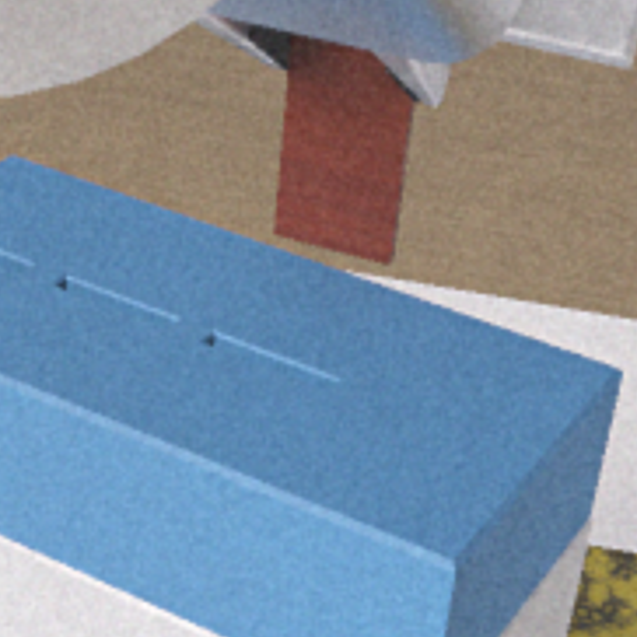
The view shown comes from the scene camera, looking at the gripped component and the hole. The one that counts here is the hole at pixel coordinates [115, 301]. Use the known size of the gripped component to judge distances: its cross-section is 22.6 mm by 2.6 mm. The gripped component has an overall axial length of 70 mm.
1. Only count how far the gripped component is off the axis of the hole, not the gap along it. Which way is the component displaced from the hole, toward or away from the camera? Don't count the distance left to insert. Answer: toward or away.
away
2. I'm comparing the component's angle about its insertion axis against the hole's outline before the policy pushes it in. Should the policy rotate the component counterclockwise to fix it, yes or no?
No.
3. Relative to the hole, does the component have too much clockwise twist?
No.
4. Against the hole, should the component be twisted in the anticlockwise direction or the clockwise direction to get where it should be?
clockwise
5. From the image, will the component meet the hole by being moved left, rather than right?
Yes
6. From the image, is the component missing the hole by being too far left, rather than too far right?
No
